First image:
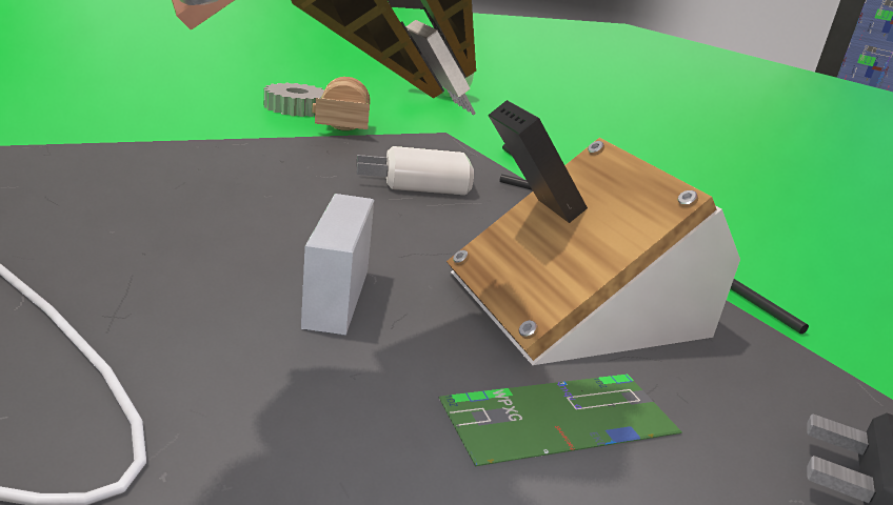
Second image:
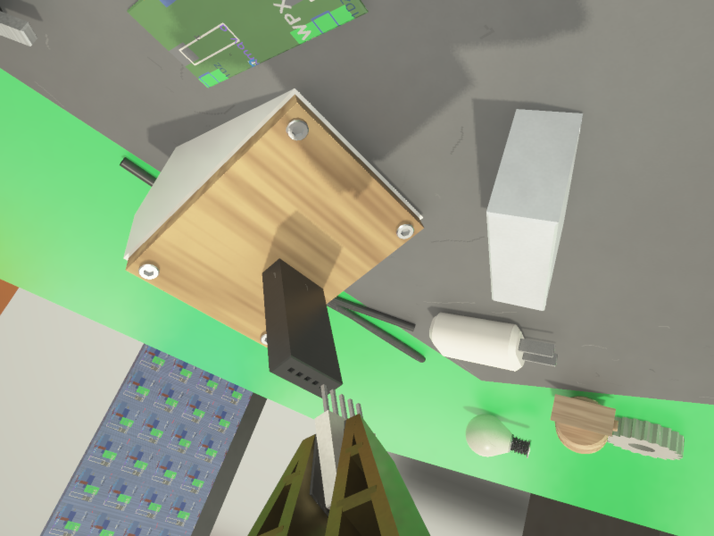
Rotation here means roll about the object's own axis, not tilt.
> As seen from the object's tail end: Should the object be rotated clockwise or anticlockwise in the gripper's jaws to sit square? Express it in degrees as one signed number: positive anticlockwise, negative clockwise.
-12
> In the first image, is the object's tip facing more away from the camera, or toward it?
away
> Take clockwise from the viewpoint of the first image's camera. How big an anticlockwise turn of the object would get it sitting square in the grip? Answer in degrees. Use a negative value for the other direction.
-12
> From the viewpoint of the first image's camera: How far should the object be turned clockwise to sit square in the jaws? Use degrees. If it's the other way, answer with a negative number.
+12
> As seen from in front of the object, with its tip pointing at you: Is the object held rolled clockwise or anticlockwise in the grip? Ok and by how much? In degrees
clockwise, 12 deg
